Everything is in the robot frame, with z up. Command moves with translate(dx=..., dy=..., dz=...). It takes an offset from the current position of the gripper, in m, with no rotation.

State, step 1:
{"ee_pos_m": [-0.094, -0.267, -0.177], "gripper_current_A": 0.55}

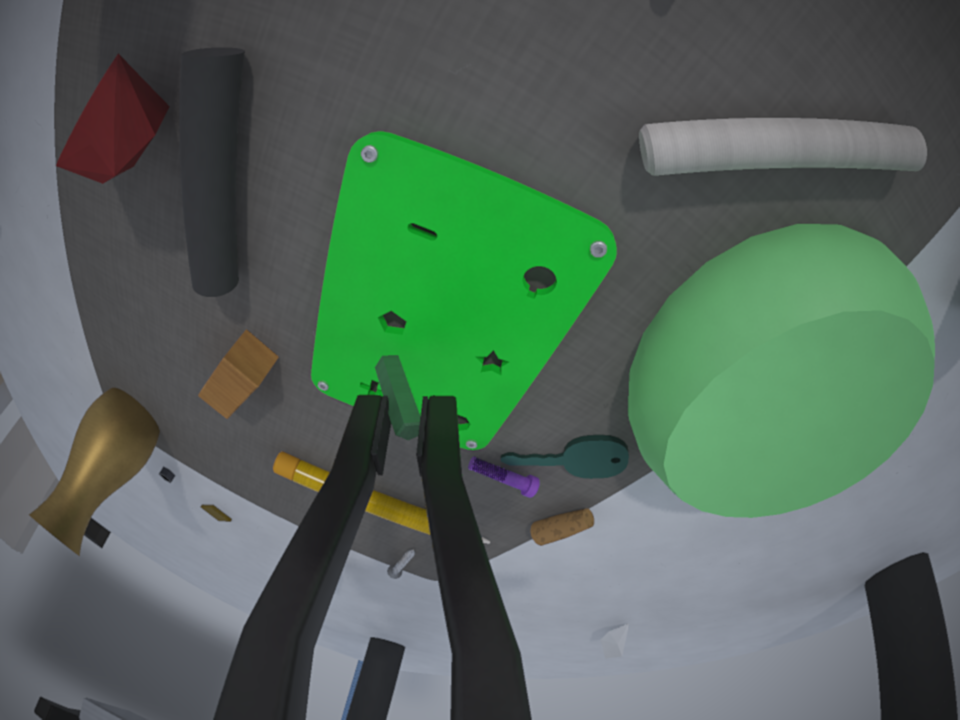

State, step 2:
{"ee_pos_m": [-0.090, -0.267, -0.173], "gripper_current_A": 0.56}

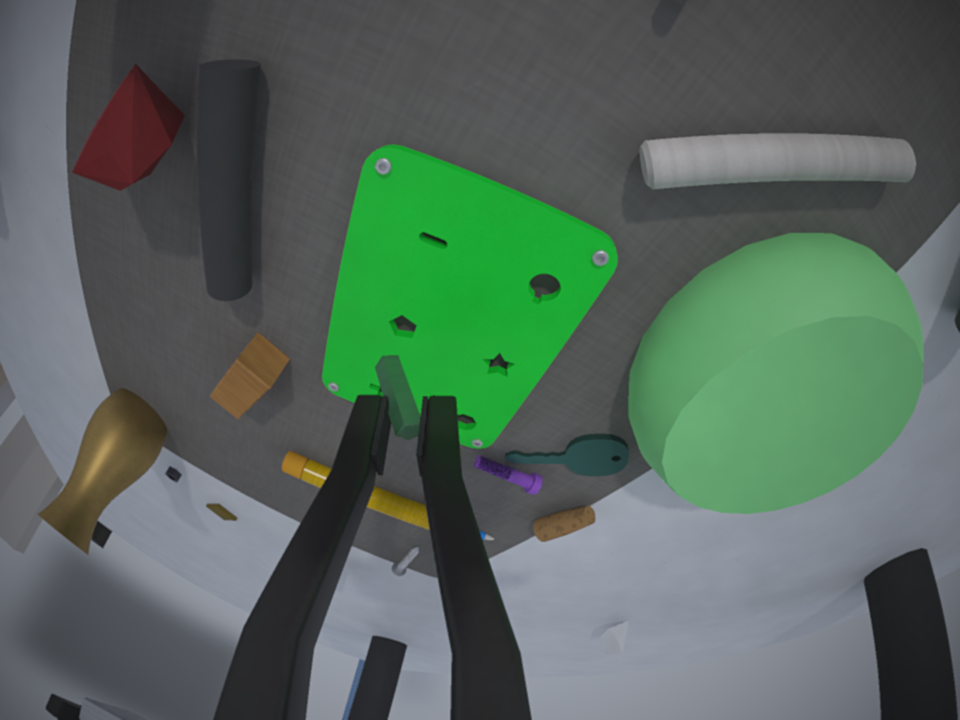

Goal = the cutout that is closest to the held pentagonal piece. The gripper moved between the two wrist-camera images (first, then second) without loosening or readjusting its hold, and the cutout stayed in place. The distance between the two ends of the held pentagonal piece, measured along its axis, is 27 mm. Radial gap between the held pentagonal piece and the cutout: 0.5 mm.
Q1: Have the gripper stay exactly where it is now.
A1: translate(dx=0.000, dy=0.000, dz=0.000)
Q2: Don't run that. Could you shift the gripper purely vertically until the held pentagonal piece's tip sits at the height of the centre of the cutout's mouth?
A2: translate(dx=0.000, dy=0.000, dz=-0.011)
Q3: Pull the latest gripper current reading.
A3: 0.56 A
